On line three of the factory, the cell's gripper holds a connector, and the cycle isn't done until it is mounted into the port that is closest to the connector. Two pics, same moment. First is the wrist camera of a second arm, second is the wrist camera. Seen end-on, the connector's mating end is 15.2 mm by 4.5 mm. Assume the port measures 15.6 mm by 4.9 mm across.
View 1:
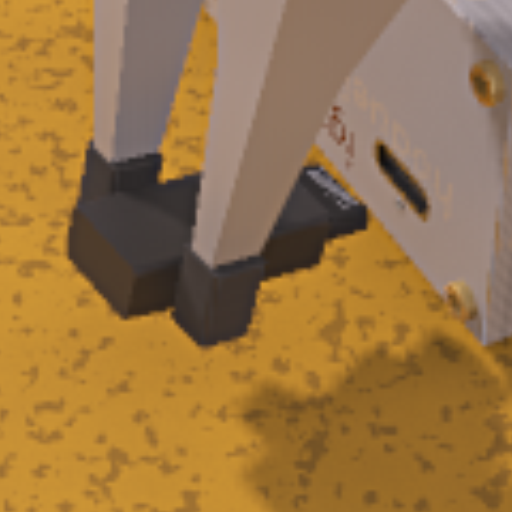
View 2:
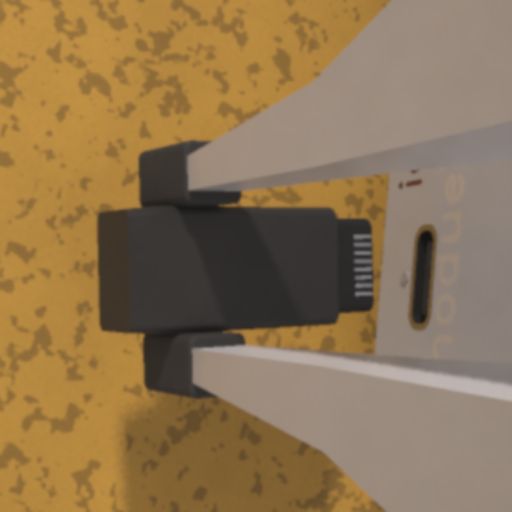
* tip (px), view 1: (340, 196)
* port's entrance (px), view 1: (401, 179)
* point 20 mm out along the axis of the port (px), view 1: (292, 216)
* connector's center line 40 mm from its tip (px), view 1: (132, 253)
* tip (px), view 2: (364, 265)
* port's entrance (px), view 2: (422, 277)
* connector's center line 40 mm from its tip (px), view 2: (149, 270)
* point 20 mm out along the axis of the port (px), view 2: (313, 264)
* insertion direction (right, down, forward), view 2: [0.95, 0.11, 0.28]
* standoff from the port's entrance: 11 mm
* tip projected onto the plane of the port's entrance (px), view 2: (423, 272)
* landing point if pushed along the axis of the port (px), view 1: (398, 176)
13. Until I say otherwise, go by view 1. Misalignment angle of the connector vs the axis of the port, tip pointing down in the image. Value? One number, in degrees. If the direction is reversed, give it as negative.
3
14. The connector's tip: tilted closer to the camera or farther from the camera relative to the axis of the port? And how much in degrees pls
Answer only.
farther, 14°
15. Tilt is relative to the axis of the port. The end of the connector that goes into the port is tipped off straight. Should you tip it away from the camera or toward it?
toward
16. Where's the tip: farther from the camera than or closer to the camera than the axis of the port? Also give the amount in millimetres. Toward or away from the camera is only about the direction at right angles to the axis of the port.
farther, 1 mm
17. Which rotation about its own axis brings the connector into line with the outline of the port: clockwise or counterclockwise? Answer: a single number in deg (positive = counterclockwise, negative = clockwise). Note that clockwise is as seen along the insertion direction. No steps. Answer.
0
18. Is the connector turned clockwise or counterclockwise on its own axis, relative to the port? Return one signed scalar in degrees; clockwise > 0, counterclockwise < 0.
0
